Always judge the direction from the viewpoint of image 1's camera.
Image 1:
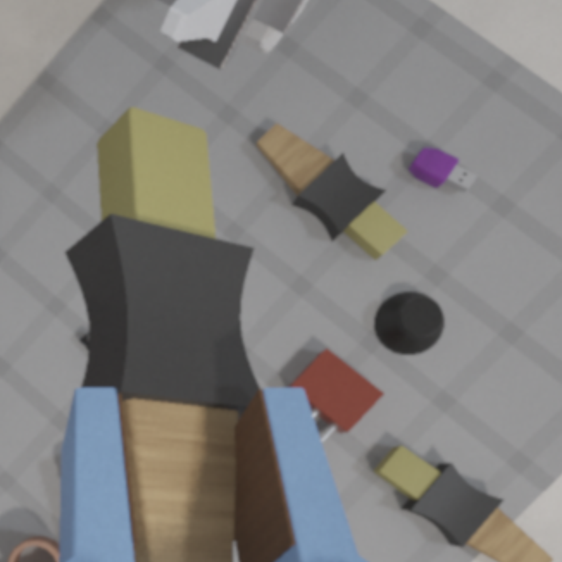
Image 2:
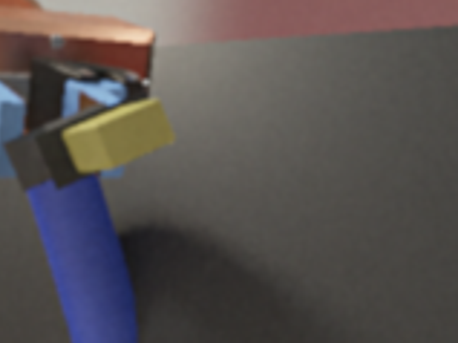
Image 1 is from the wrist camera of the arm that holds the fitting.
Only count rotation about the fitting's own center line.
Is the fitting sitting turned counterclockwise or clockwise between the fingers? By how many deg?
24.2 degrees clockwise
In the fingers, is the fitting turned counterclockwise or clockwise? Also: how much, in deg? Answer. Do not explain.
24.2 degrees clockwise
